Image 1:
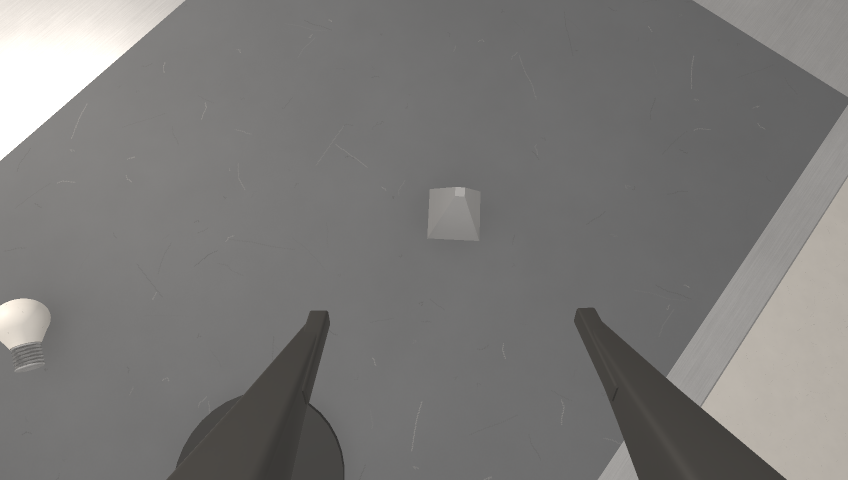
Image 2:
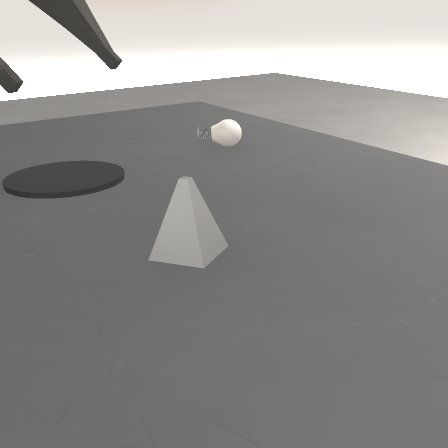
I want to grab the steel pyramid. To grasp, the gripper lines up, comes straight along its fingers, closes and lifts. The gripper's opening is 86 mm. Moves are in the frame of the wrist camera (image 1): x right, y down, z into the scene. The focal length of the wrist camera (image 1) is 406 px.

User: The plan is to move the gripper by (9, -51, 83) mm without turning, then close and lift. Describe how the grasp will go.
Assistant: It's held firmly, and lifts cleanly.
